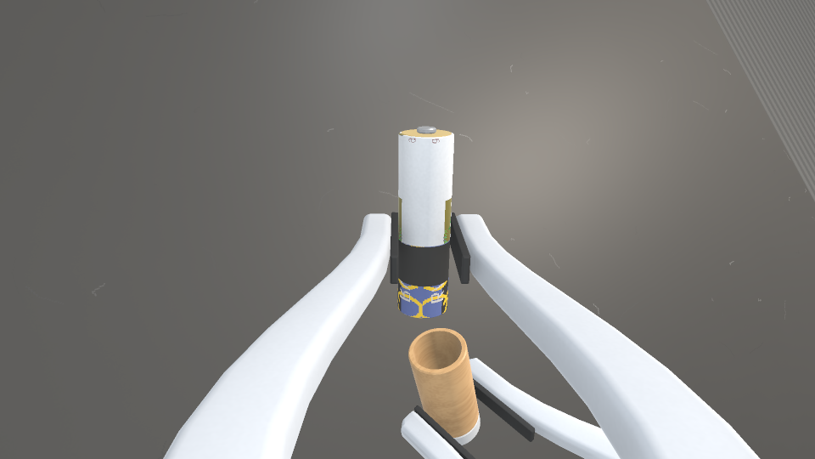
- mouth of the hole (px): (437, 349)
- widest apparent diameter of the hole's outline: 49 px
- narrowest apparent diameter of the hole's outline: 38 px
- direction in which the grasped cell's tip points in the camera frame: [-0.01, 0.94, 0.33]
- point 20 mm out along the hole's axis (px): (426, 303)
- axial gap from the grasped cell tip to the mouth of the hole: 20.3 mm
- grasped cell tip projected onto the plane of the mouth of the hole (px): (433, 353)
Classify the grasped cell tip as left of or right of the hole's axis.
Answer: left
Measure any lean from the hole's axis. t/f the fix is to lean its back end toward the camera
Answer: true
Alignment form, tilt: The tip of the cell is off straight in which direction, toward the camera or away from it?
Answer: The tip is off straight by 15° toward the camera.
